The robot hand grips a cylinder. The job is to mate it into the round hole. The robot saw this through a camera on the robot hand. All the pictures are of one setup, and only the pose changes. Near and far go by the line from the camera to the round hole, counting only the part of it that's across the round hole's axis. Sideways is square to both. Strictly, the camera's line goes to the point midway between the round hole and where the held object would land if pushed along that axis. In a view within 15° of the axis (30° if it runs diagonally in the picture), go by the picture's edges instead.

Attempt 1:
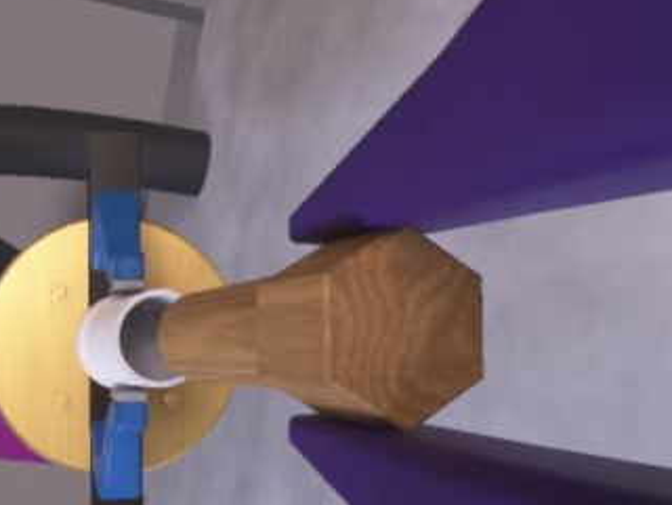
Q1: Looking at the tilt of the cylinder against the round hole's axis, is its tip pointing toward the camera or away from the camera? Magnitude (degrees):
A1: away, 1°
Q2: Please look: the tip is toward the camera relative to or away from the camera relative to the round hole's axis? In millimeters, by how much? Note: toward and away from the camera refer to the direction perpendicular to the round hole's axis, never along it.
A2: away, 3.5 mm
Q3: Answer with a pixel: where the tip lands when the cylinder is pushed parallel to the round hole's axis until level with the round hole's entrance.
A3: (175, 338)
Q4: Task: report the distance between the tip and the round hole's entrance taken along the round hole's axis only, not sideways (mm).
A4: 13.7 mm

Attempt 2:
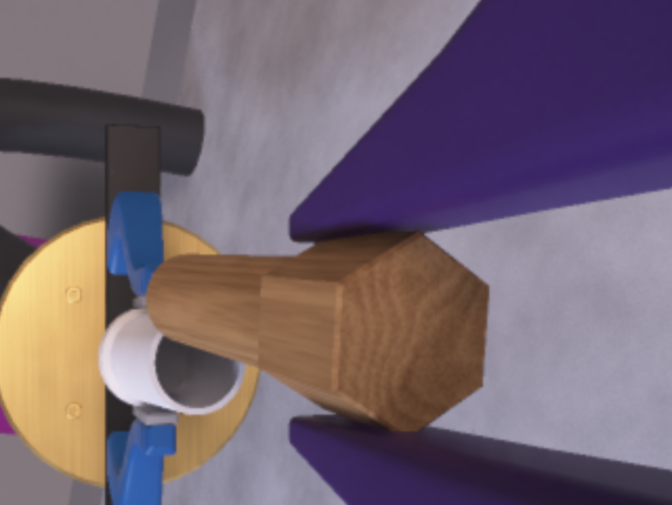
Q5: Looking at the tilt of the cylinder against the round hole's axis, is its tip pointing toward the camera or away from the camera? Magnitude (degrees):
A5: 0°
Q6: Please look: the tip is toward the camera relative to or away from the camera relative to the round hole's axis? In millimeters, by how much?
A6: toward, 3.5 mm
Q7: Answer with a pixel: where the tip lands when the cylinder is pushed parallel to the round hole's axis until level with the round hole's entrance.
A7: (182, 297)
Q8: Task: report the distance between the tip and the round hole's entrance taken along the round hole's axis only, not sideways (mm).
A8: 1.1 mm

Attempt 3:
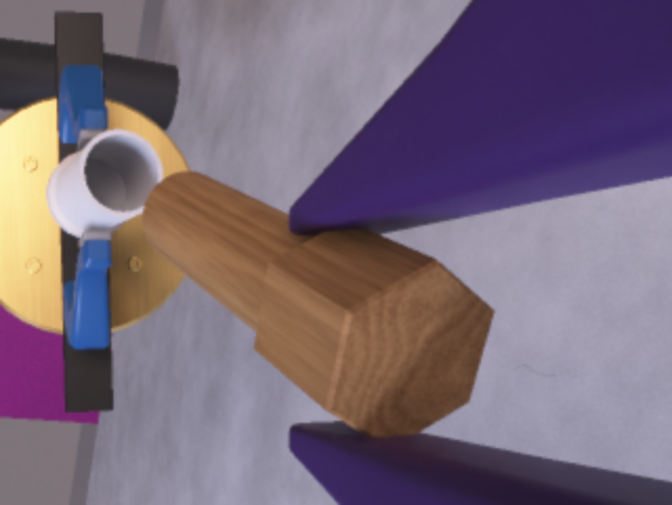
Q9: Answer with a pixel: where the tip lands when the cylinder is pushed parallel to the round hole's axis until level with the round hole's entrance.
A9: (124, 236)
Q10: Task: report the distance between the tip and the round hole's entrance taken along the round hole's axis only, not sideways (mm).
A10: 40.2 mm

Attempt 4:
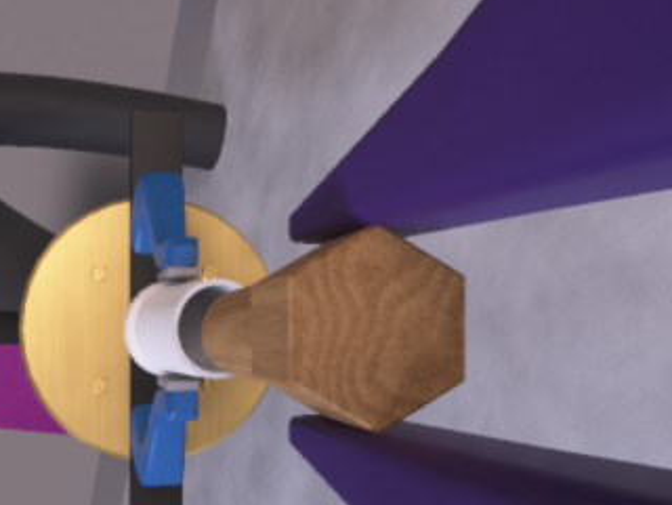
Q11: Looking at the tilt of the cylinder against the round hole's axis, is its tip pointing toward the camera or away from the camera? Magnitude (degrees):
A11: away, 11°
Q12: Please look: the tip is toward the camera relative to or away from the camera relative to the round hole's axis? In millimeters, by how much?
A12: away, 2.2 mm
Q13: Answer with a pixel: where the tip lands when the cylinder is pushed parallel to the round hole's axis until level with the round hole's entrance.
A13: (228, 332)
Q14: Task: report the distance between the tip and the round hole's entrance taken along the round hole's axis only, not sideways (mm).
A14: 7.5 mm

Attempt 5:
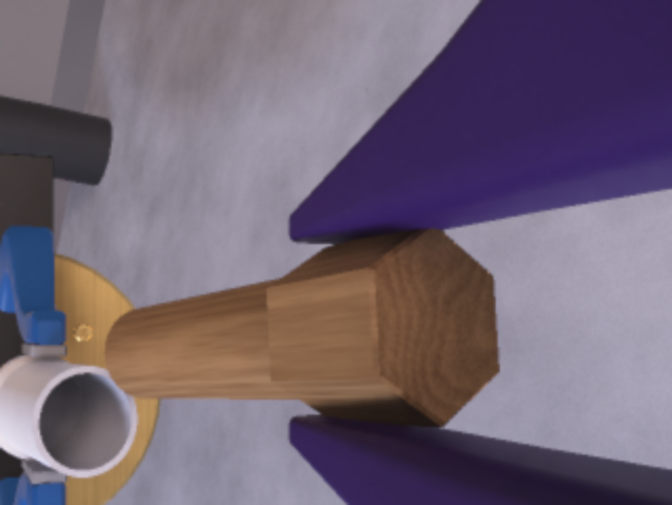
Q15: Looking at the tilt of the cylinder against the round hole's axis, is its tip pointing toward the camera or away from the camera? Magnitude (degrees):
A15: toward, 3°
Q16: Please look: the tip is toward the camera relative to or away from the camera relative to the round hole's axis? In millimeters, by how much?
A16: away, 8.1 mm
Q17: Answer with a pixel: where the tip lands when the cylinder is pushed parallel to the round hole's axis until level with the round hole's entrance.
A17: (137, 353)
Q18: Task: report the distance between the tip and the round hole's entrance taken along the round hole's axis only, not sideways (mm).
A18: 1.5 mm

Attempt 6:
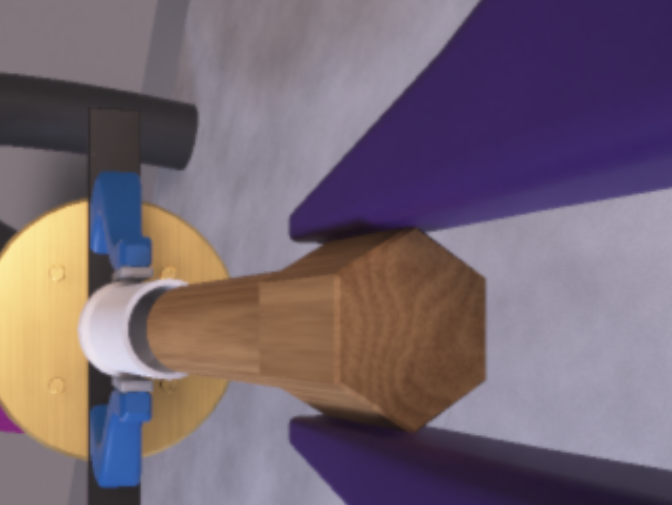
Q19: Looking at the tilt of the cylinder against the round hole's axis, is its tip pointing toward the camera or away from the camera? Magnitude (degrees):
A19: 0°
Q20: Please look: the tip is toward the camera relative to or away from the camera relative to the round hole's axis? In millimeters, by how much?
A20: 0.0 mm
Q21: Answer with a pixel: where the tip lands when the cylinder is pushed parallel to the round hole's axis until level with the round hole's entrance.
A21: (170, 329)
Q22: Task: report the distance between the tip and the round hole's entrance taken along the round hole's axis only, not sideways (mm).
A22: 9.2 mm

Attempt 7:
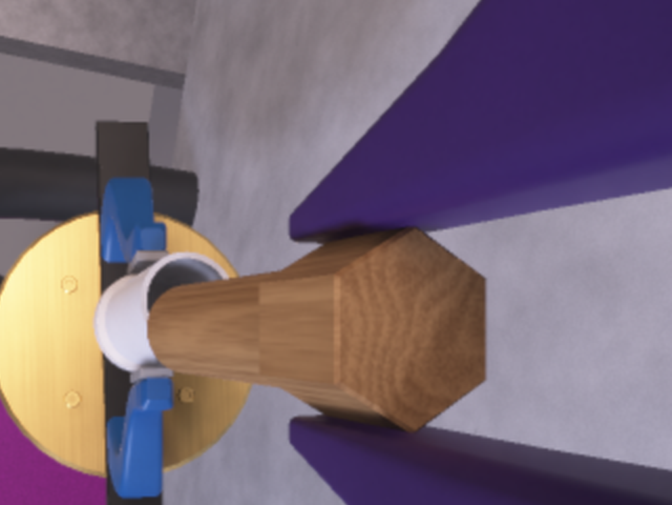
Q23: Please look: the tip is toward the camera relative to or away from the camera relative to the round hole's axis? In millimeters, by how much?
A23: toward, 4.4 mm
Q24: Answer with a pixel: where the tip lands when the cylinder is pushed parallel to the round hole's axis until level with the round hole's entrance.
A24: (180, 331)
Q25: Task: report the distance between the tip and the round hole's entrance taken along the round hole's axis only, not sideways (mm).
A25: 3.0 mm

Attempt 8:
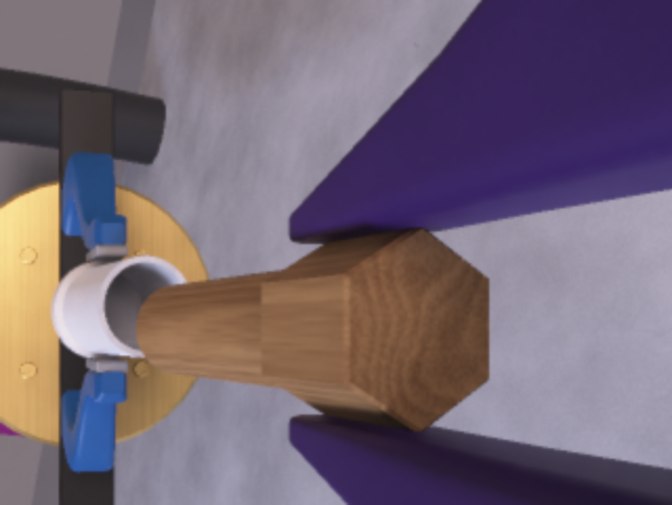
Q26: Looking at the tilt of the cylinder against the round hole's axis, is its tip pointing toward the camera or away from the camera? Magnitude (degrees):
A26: 0°
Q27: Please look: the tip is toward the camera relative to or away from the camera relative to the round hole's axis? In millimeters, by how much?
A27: away, 2.2 mm
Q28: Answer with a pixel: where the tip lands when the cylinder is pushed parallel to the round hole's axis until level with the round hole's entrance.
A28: (157, 329)
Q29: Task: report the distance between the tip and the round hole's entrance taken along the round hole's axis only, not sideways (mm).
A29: 9.3 mm
